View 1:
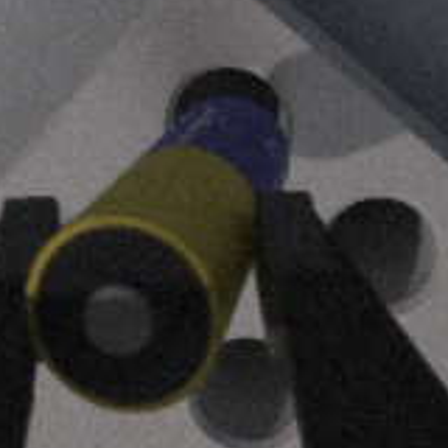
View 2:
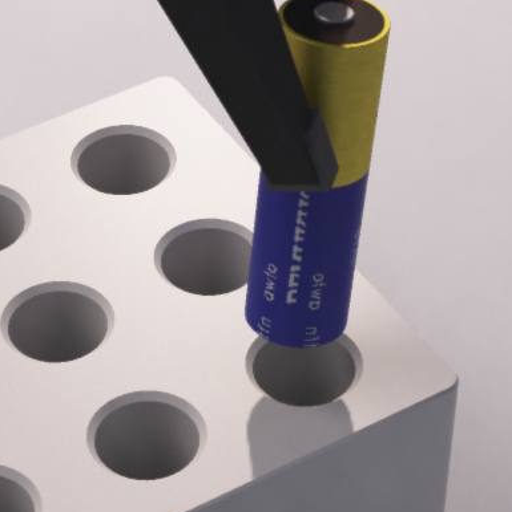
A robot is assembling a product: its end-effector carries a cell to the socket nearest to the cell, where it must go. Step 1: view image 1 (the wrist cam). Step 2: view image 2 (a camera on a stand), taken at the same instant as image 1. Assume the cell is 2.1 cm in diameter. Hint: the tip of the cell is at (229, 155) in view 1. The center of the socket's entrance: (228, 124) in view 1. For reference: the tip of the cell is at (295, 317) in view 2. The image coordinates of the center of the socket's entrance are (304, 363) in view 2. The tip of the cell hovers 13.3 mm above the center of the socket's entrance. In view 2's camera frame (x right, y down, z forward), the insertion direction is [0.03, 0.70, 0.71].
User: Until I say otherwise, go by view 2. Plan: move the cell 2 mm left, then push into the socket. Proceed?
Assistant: No. That move goes the wrong way. Tilt the cell's tail end 4° left and 8° to the near side, pivoting on its leading end. Shift the cell 2 mm right. Then slide it straight in.
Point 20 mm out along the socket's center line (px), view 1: (228, 153)
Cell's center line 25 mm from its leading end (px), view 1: (203, 194)
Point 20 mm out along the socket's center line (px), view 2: (306, 295)
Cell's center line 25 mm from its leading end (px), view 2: (308, 217)
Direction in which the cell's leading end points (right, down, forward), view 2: [-0.05, 0.79, 0.60]
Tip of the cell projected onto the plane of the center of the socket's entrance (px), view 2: (294, 361)
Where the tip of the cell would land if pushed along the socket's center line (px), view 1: (229, 135)
